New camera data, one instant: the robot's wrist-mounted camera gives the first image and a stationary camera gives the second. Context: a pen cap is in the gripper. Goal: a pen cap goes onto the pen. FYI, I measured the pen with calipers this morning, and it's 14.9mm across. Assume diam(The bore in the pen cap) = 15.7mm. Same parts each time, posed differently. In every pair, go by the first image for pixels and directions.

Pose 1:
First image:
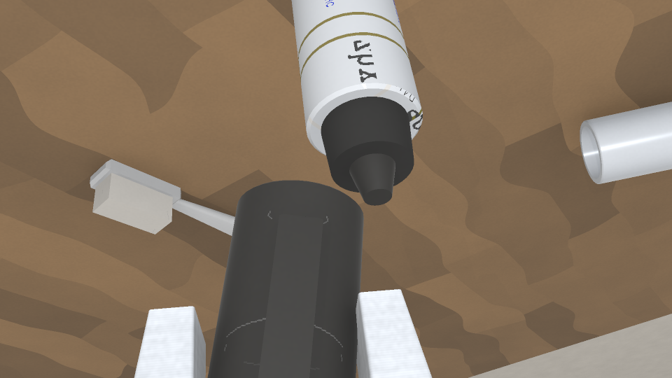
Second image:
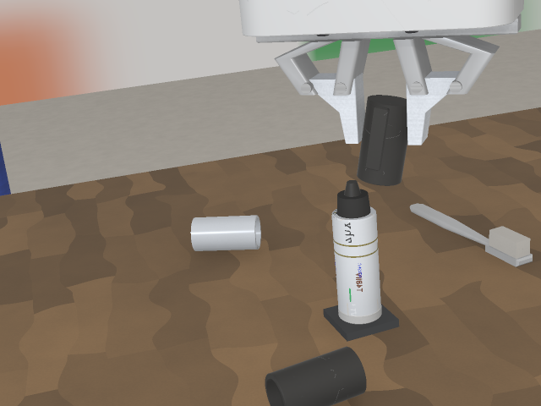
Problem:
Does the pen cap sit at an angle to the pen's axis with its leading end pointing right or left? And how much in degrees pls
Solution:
Right, 10°
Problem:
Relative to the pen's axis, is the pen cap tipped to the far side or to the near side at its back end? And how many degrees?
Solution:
Far side, 3°
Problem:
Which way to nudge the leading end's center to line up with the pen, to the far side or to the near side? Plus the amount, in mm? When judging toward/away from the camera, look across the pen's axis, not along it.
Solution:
Far side, 1 mm
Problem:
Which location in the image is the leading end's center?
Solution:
(300, 213)
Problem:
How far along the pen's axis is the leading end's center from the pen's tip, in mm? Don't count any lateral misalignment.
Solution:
2 mm

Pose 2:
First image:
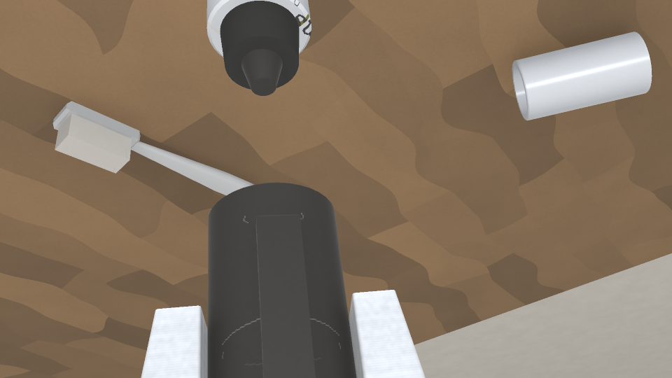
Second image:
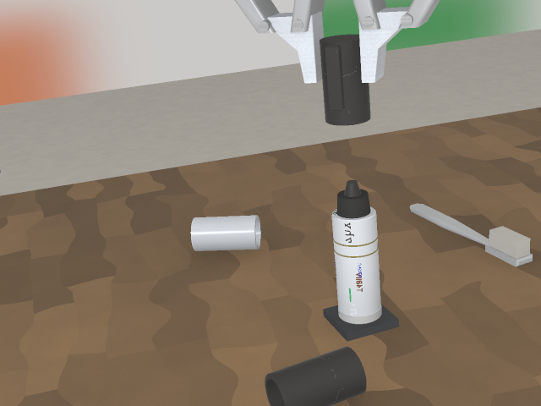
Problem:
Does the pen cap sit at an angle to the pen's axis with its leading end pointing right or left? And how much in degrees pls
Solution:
0°
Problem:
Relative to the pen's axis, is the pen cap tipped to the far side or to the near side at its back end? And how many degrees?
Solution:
0°
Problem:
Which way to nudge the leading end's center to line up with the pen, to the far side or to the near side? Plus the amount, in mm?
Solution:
0 mm
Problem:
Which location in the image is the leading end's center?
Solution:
(272, 218)
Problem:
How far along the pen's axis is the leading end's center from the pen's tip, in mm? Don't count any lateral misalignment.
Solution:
28 mm

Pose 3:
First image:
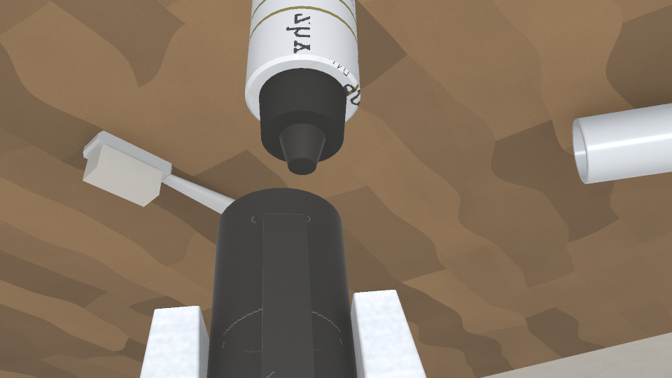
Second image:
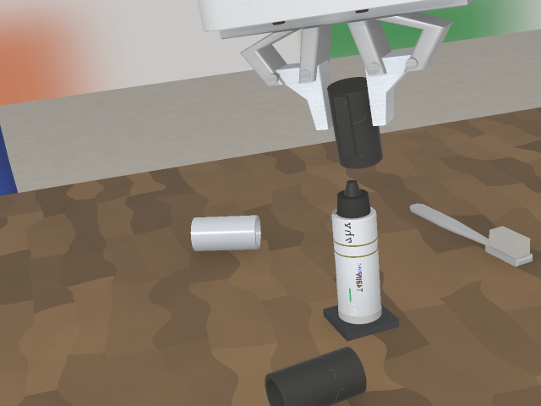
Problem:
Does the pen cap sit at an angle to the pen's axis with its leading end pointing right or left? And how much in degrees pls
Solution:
Left, 2°
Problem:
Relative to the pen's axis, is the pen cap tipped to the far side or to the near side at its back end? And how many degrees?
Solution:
Near side, 8°
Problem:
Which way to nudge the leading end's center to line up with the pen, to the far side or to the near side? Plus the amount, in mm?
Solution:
Near side, 5 mm
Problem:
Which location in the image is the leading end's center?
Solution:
(280, 228)
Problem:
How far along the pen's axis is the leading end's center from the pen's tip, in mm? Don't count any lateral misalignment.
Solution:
9 mm

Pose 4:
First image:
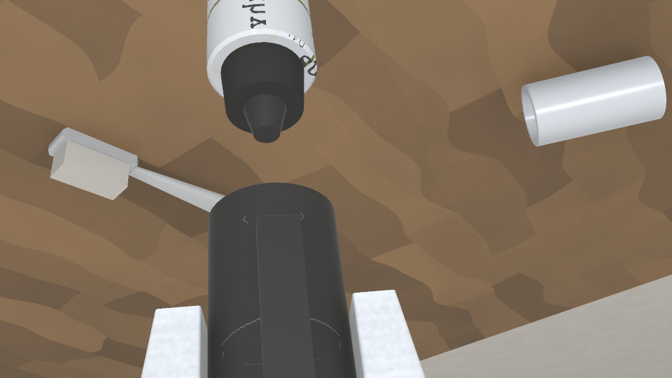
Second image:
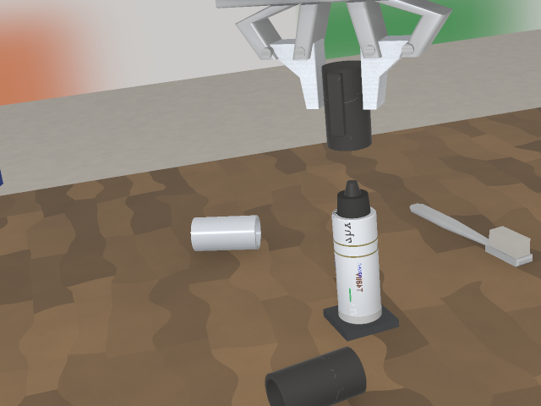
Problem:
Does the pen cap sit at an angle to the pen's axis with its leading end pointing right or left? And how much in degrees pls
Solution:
0°
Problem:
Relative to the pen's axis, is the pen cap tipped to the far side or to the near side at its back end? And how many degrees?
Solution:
0°
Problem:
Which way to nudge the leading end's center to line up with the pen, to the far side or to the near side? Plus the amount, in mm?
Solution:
0 mm
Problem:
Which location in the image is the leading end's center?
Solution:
(272, 218)
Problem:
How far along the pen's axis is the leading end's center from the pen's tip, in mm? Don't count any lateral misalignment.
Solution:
17 mm
